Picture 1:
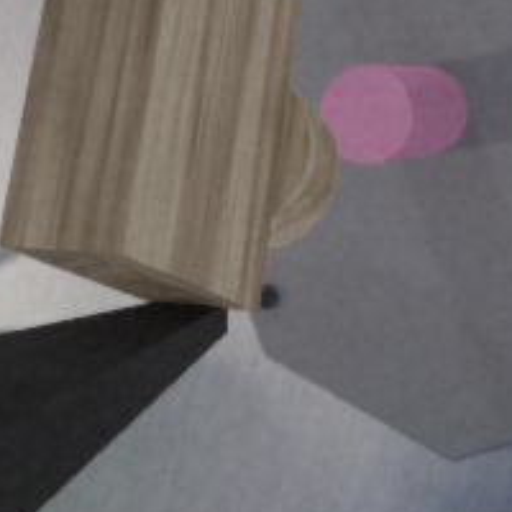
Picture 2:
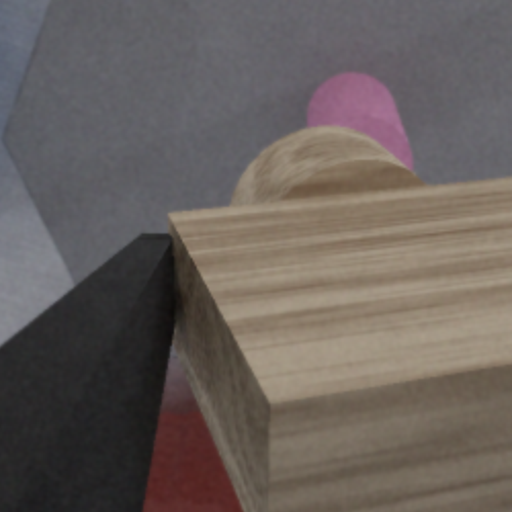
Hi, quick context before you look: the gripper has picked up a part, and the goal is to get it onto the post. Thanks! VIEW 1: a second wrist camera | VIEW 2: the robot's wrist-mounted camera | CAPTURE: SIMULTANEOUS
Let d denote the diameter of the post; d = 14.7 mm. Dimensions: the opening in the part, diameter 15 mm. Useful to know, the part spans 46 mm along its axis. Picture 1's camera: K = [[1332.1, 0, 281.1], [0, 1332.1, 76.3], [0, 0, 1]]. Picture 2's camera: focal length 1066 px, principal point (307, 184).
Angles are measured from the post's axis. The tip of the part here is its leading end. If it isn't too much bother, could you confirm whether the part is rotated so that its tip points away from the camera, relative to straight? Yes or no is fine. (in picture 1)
Yes
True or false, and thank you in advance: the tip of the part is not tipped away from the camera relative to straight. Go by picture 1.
False
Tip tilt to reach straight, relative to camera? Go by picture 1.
6° toward the camera.
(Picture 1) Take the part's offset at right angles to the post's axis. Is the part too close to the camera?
No.
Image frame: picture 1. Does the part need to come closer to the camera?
Yes.
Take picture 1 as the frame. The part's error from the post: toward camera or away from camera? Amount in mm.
Away from camera, 4.0 mm.
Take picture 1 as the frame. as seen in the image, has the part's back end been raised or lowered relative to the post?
it's been raised.
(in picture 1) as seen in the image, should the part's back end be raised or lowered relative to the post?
it should be lowered.
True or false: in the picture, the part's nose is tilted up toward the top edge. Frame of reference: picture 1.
False
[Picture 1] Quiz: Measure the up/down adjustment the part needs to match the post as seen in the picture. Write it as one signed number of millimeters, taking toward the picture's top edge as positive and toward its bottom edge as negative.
+6.2 mm
